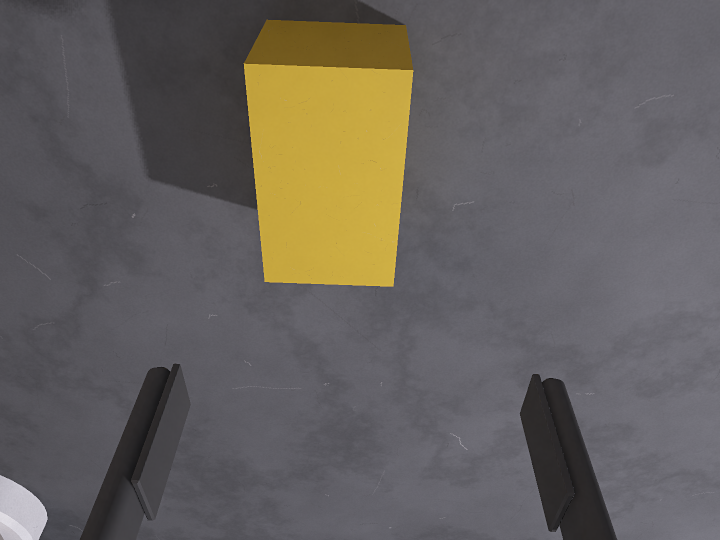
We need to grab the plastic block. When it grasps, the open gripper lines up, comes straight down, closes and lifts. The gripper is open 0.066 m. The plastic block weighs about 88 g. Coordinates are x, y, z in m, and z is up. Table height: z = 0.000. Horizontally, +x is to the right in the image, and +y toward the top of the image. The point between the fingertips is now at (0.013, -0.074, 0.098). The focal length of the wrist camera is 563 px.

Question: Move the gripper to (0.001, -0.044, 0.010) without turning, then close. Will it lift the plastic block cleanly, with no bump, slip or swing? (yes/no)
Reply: yes

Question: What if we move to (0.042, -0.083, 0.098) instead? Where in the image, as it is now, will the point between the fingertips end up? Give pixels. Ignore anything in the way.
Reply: (499, 419)

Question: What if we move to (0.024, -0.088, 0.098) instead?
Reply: (410, 435)
